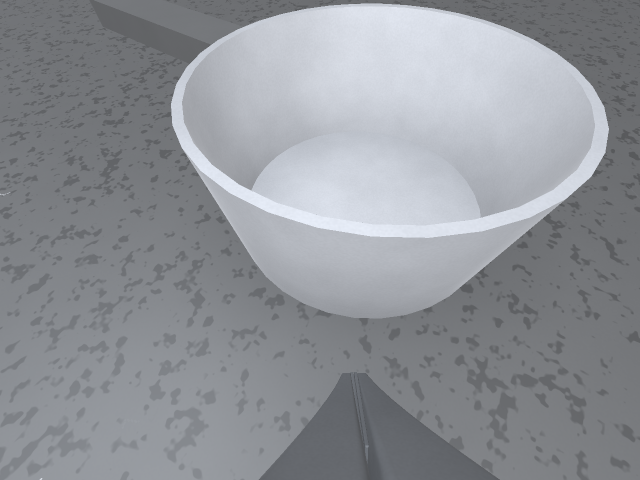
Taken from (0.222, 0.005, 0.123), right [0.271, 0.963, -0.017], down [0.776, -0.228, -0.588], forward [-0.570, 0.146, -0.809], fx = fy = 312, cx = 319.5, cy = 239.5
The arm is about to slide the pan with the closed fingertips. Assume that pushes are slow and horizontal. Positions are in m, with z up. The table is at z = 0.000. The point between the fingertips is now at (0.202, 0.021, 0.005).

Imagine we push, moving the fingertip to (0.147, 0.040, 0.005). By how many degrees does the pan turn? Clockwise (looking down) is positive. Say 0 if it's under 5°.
0

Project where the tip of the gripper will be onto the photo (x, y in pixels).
(353, 246)

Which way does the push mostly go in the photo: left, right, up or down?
up

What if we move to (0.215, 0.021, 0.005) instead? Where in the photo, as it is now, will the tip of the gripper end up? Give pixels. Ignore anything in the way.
(366, 424)
